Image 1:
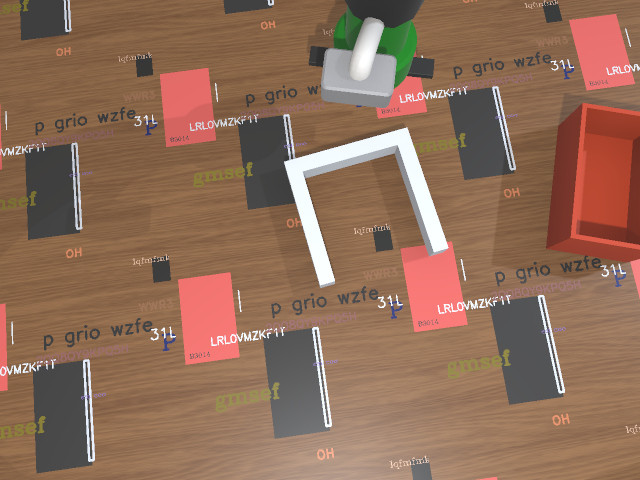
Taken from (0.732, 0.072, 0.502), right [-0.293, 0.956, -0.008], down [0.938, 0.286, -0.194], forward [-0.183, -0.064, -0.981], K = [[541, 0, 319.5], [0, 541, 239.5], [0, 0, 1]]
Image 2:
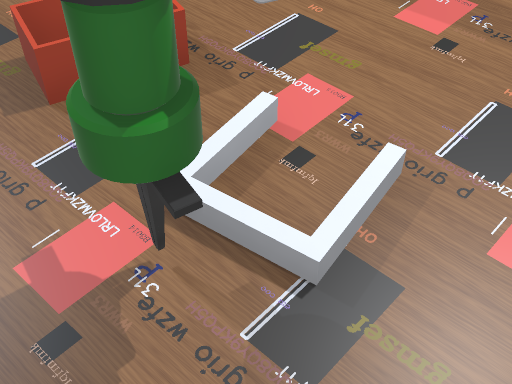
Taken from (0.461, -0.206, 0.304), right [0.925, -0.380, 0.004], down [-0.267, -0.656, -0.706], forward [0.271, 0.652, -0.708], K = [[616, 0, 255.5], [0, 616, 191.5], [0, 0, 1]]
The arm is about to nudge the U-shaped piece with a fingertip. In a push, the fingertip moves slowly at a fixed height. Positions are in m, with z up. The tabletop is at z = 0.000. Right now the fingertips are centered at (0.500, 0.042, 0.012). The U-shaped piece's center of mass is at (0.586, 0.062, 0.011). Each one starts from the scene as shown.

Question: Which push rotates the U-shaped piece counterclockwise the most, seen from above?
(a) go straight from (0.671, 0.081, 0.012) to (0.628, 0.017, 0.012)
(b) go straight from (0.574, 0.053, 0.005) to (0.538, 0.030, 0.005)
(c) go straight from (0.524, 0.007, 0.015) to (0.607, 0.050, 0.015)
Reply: (c)

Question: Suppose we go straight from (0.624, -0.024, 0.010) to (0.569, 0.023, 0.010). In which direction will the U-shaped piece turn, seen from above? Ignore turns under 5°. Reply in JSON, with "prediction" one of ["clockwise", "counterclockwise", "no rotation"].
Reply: {"prediction": "clockwise"}

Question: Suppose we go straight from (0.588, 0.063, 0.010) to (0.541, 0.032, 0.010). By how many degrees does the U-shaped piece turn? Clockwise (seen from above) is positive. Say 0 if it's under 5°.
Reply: 0

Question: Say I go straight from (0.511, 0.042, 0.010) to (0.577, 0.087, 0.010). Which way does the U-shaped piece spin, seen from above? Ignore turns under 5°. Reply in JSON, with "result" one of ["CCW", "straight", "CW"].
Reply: {"result": "CW"}

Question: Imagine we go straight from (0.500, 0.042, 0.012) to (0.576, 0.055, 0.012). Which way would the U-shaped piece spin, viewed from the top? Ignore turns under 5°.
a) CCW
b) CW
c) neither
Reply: c

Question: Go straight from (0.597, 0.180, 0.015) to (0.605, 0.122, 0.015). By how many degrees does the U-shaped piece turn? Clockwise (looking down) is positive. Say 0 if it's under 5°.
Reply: 9

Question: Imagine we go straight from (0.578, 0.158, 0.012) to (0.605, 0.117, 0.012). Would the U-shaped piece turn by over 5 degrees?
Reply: Yes.

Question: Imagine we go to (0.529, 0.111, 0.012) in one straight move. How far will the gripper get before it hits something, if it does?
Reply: About 0.042 m

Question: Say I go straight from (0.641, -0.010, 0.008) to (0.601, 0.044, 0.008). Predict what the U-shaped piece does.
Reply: It slides along with almost no turn.

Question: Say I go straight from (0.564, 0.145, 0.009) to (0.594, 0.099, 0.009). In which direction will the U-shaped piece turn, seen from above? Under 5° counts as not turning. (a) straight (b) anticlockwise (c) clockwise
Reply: c
